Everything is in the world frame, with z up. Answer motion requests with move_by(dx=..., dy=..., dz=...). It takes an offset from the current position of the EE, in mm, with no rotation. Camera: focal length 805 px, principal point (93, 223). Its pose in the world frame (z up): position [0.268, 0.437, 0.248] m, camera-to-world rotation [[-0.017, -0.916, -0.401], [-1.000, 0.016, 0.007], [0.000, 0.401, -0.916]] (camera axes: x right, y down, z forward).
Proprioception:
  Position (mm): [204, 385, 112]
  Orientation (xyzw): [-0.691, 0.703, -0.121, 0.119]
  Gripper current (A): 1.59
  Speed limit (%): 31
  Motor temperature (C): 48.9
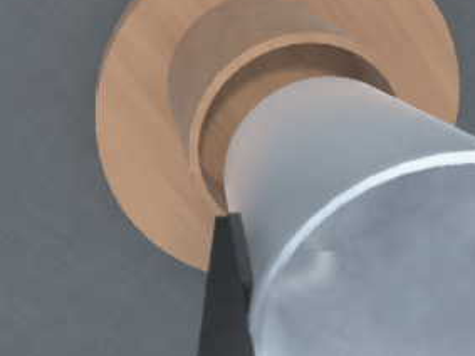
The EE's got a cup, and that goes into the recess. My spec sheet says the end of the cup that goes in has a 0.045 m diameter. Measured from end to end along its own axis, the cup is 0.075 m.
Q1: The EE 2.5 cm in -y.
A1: move_by(dx=0, dy=-25, dz=0)

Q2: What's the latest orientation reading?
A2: [-0.691, 0.703, -0.121, 0.119]
